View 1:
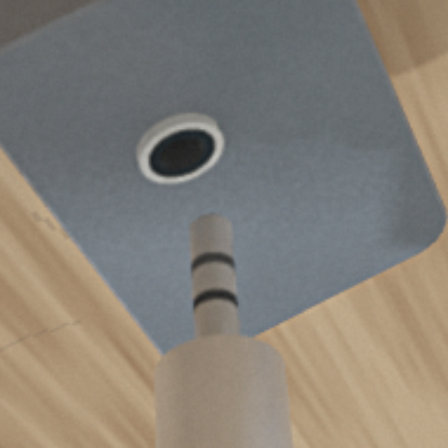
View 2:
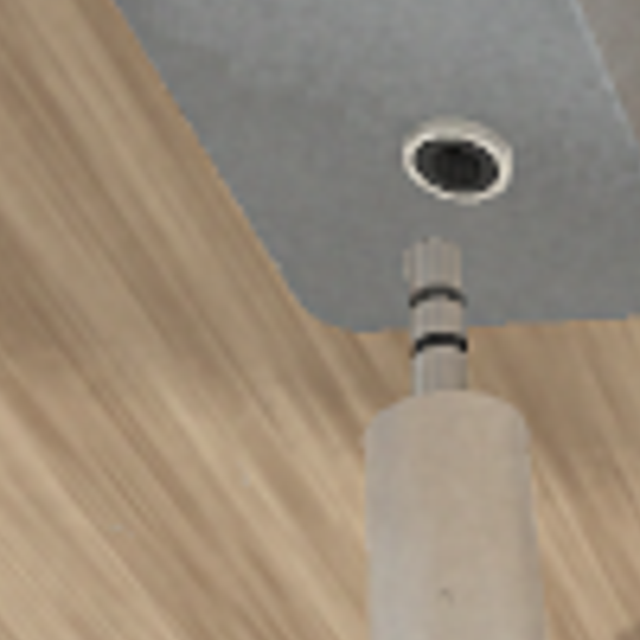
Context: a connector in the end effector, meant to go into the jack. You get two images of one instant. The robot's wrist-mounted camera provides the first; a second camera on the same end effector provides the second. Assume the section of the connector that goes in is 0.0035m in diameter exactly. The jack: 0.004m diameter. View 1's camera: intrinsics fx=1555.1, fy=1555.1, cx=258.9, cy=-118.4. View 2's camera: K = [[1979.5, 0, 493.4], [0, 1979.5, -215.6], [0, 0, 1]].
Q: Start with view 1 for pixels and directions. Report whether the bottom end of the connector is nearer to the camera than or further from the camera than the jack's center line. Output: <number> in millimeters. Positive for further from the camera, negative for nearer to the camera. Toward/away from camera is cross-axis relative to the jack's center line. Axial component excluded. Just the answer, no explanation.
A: +0.6
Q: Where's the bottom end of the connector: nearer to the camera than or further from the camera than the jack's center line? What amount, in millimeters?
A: Further, 0.6 mm
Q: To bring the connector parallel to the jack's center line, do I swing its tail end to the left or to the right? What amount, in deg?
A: Right, 14°
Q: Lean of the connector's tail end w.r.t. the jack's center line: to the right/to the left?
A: Left
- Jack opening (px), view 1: (182, 153)
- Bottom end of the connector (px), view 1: (209, 222)
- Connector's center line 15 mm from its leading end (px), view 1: (220, 384)
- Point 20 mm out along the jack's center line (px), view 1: (256, 345)
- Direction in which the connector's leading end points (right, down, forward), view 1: [-0.08, -0.64, 0.76]
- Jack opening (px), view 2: (456, 166)
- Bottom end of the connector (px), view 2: (432, 247)
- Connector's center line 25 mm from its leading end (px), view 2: (456, 612)
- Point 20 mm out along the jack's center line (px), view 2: (395, 420)
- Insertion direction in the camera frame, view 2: [0.17, -0.64, 0.75]
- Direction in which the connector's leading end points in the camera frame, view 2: [-0.08, -0.64, 0.76]
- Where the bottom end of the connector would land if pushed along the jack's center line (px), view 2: (453, 160)
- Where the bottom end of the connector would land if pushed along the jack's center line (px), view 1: (184, 157)
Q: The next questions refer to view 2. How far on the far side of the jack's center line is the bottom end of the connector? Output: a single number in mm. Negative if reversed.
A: -0.5
